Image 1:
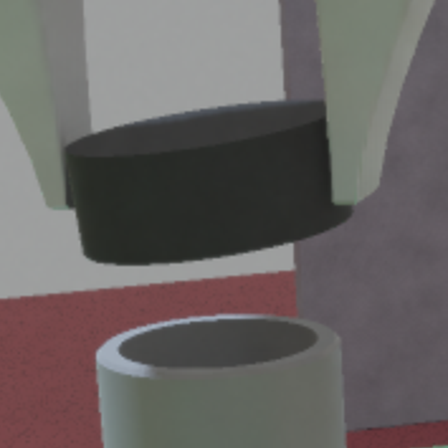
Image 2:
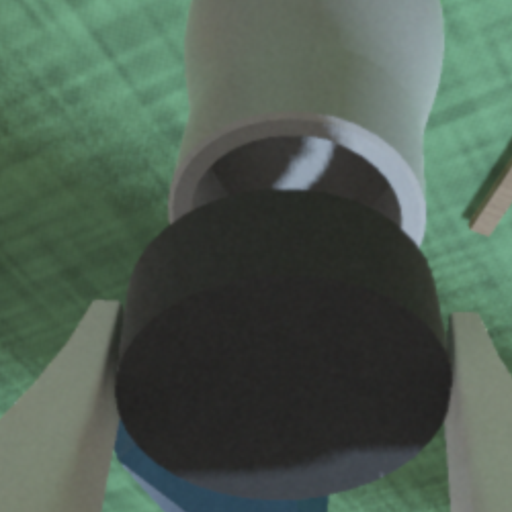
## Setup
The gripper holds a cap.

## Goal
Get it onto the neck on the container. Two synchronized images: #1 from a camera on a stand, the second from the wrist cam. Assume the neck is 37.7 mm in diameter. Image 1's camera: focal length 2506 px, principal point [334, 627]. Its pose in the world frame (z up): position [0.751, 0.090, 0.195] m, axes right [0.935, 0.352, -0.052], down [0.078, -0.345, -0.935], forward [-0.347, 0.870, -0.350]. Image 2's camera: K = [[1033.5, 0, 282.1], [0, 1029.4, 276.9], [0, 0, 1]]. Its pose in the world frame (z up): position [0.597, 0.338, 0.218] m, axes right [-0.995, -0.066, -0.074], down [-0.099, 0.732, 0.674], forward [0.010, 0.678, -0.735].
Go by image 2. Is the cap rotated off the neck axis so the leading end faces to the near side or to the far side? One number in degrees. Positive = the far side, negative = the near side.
1
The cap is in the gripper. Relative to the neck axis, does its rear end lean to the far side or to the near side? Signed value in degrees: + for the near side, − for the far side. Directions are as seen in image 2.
1
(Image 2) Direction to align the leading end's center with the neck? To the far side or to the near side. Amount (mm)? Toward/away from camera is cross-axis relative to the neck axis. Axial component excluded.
Near side, 2 mm
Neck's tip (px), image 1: [218, 342]
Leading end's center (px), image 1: [218, 232]
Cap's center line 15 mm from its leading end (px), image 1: [202, 134]
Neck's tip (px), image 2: [295, 223]
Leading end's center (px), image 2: [281, 309]
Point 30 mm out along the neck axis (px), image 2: [280, 375]
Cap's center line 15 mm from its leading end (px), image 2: [284, 393]
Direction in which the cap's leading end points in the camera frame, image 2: [-0.02, -0.67, 0.74]
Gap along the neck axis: 17 mm
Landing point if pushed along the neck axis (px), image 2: [290, 230]
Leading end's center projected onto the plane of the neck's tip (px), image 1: [226, 340]
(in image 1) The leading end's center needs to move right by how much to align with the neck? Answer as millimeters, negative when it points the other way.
-1
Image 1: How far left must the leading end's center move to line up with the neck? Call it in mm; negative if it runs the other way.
1
